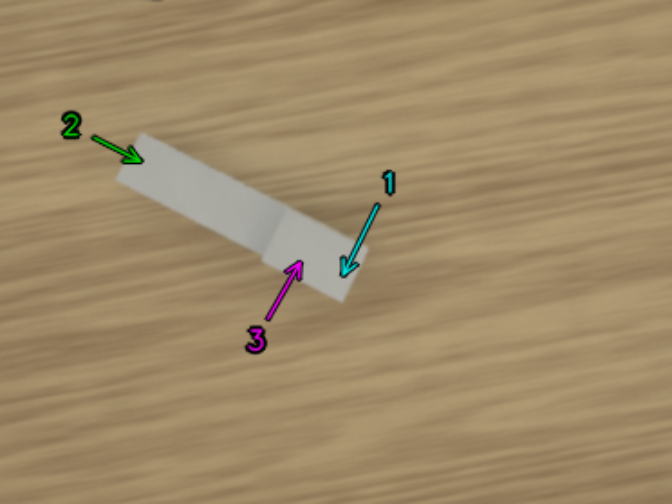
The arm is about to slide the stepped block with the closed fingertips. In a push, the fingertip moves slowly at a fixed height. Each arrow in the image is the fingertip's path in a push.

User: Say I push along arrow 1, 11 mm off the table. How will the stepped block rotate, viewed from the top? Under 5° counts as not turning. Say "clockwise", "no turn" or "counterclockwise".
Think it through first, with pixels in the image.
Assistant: The push goes from [377, 205] to [343, 274].
In the image, it goes mostly down.
The center of mass is at [263, 224].
The push's line passes right of the center of mass.
Pushing down, right of the center of mass, turns it clockwise.
Answer: clockwise
